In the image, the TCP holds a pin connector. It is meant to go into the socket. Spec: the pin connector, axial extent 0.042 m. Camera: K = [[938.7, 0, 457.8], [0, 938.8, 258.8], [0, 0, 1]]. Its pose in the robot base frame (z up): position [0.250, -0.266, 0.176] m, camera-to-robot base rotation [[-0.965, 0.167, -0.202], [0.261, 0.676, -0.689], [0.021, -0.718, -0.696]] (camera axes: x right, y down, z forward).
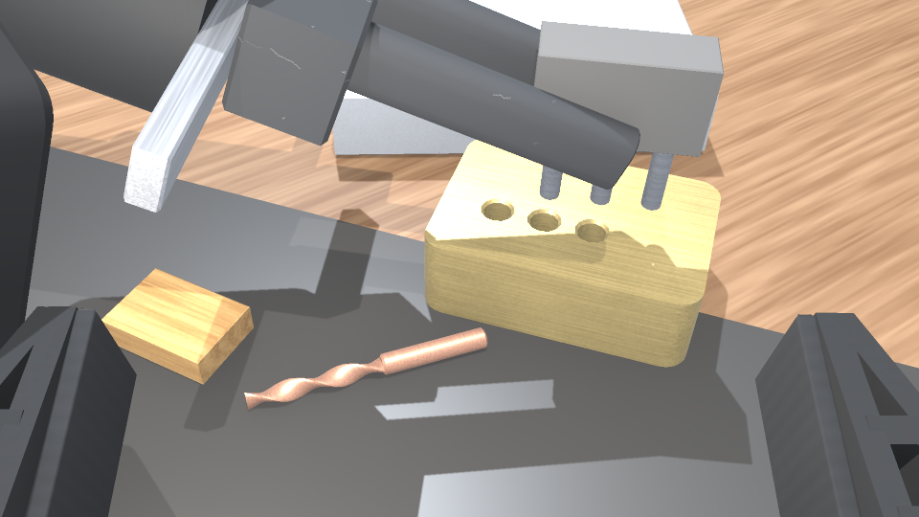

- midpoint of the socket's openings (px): (544, 220)
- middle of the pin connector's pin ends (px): (599, 198)
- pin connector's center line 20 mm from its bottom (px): (613, 131)
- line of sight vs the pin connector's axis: 48.7°
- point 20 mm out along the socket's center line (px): (551, 155)
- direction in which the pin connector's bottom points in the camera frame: [-0.04, 0.69, 0.72]
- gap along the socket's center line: 10.3 mm
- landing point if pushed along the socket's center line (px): (594, 230)
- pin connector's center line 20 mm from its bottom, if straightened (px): (611, 129)

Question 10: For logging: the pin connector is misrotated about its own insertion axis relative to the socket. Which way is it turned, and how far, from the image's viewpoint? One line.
counterclockwise 11.3 degrees

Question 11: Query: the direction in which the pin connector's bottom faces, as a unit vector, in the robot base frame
[0.01, -0.04, -1.00]

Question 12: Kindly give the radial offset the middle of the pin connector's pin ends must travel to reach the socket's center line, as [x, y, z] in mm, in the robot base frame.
[10.7, -6.6, 0.0]

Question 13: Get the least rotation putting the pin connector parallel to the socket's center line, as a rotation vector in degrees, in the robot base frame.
[2, 0, 0]

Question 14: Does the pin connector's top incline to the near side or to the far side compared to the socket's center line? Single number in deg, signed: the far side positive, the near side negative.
-1.7

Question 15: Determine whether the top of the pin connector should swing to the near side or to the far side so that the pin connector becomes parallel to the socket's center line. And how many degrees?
far side, 1.7°

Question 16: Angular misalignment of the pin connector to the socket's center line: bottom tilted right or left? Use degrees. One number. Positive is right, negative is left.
-1.3

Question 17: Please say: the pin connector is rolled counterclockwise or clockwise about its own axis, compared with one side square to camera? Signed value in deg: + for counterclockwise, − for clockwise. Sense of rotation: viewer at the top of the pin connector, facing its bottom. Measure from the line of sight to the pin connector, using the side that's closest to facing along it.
7.2

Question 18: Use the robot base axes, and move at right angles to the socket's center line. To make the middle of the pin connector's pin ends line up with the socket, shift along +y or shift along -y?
-y

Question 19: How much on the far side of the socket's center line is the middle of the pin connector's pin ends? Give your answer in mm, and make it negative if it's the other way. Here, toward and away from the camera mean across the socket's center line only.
-1.4

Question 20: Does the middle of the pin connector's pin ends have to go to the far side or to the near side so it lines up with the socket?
far side

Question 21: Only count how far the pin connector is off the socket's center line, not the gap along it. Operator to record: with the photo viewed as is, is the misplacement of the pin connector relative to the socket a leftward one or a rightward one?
Rightward
